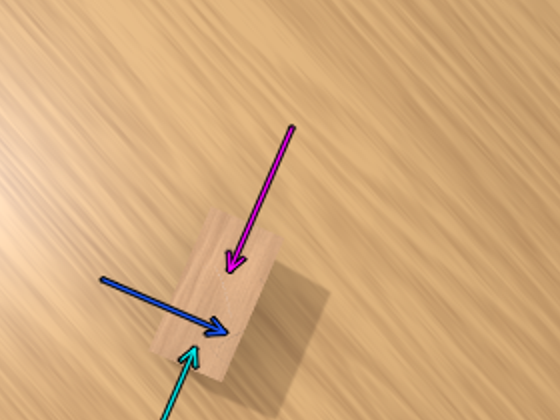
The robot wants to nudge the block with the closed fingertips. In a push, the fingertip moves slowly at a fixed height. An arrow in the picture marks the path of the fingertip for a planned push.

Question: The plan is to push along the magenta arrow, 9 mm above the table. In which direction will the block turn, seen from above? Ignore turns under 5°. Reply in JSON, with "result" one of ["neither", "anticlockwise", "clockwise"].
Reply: {"result": "neither"}
